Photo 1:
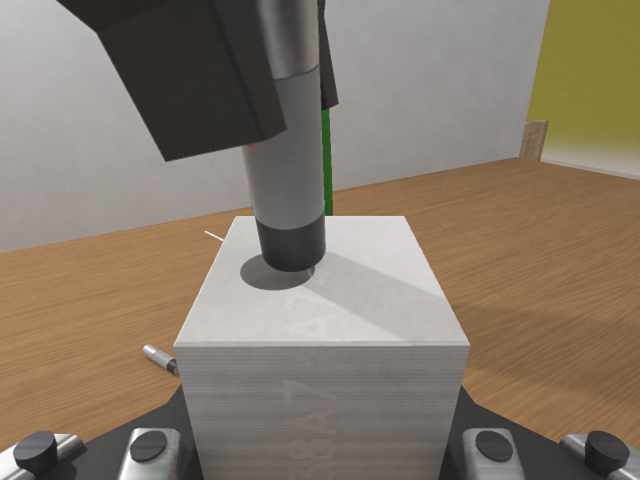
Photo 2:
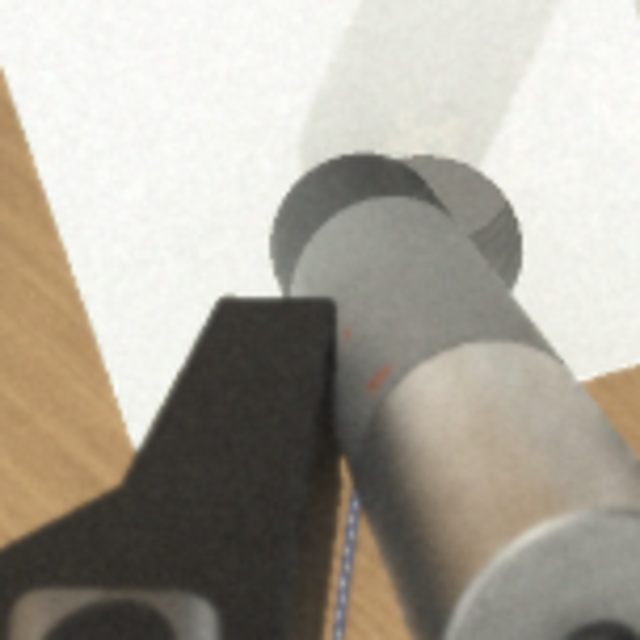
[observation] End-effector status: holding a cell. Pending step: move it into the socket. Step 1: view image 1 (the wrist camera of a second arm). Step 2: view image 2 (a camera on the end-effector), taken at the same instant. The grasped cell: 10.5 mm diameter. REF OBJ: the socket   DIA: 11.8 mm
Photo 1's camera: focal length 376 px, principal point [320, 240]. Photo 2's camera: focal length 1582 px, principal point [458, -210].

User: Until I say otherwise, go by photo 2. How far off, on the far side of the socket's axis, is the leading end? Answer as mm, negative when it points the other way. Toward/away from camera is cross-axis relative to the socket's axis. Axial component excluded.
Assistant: -0.6
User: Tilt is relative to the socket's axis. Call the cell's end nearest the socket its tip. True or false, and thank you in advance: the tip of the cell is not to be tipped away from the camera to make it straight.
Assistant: True
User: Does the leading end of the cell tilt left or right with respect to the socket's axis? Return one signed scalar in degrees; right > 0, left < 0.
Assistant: -14.6
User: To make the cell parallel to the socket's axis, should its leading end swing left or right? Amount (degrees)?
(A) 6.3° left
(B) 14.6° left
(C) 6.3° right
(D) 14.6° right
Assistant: D
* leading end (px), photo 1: [294, 250]
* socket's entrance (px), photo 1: [277, 269]
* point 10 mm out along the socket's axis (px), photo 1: [274, 210]
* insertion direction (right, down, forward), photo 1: [0.00, 0.89, 0.46]
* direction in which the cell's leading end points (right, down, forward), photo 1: [0.04, 0.74, 0.68]
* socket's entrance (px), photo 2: [426, 249]
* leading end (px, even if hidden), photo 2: [356, 237]
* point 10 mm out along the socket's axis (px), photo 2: [418, 319]
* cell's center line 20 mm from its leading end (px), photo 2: [431, 372]
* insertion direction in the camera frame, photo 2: [0.02, -0.09, 1.00]
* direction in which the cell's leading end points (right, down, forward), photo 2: [-0.24, -0.05, 0.97]
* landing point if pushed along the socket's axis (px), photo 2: [358, 228]
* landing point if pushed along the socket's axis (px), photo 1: [294, 257]
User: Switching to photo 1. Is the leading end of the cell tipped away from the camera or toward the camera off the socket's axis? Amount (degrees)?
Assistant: 15.0° away
